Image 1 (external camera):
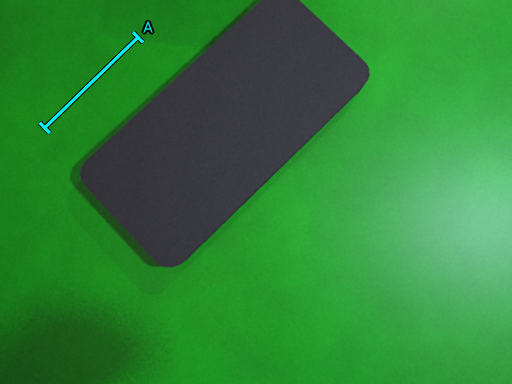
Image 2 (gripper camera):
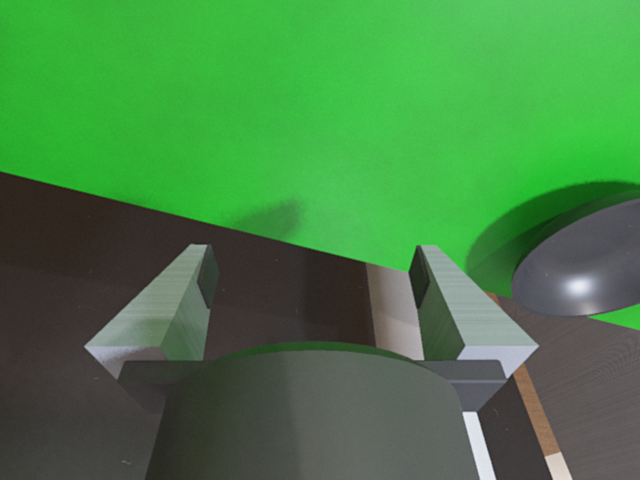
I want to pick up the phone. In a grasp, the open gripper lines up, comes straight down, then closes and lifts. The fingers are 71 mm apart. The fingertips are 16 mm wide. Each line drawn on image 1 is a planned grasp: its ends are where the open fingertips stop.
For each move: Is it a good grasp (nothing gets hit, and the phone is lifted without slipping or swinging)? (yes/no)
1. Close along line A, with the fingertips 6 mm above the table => no
